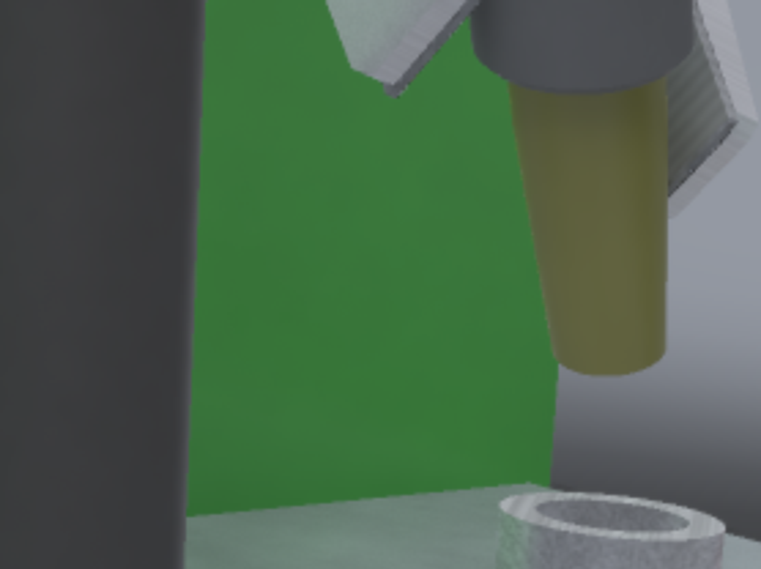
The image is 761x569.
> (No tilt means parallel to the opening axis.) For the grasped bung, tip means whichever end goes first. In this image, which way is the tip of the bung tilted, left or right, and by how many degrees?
Right, 8 degrees
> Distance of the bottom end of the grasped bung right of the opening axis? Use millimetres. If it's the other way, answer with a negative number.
-2
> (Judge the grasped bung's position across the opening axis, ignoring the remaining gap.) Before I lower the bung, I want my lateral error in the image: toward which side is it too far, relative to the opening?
The left.
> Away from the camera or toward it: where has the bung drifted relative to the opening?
Away from it
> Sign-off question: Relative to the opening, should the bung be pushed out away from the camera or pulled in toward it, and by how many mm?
In toward the camera, 2 mm
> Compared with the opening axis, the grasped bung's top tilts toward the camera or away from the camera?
toward
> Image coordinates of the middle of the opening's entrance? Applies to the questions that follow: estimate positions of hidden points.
[613, 515]
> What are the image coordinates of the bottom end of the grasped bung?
[609, 347]
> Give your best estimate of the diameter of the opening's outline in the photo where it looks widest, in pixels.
154 px
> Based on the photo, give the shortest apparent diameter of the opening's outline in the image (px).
29 px
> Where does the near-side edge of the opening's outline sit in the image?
[612, 530]
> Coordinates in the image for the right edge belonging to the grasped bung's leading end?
[666, 346]
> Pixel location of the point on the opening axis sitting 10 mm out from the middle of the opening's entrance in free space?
[622, 412]
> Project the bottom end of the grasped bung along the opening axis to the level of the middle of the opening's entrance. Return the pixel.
[596, 509]
